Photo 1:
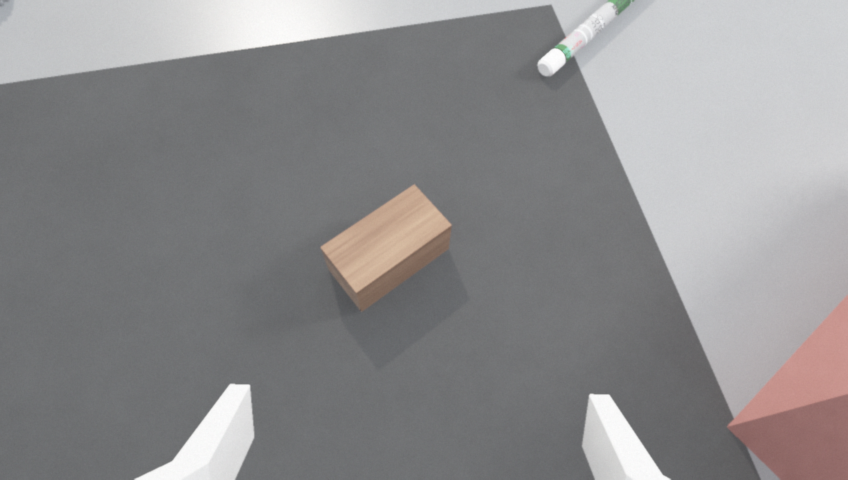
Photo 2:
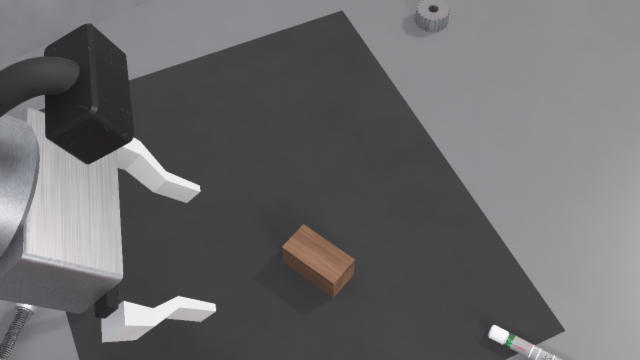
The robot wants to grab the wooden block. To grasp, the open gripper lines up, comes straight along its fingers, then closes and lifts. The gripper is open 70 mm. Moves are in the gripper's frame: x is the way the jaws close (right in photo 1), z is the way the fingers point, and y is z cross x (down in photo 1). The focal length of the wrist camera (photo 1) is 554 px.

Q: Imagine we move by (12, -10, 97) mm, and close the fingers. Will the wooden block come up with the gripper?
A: No.

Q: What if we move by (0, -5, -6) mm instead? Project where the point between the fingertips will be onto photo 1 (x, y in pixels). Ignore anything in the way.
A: (418, 412)

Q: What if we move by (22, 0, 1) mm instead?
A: (520, 416)
